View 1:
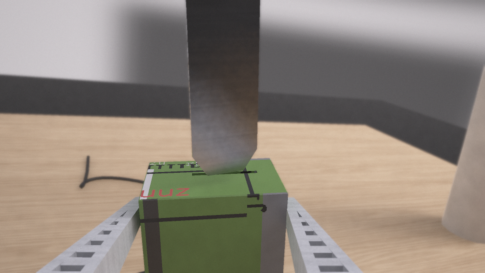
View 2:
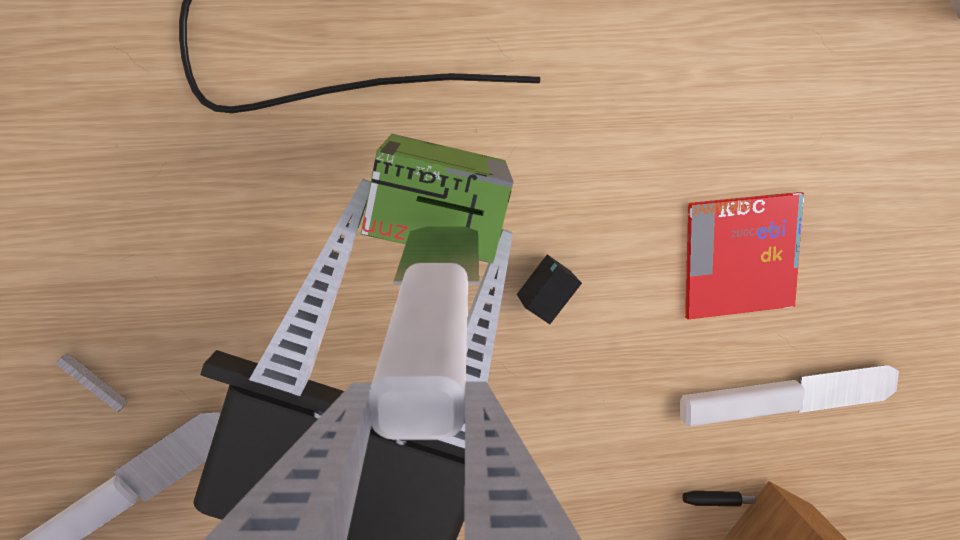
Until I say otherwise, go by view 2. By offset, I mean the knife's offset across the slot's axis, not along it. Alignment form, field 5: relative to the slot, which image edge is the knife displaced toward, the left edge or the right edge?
Left edge
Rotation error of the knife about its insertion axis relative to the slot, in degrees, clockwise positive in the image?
-13
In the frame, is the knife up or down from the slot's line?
It's down from the line in the frame.
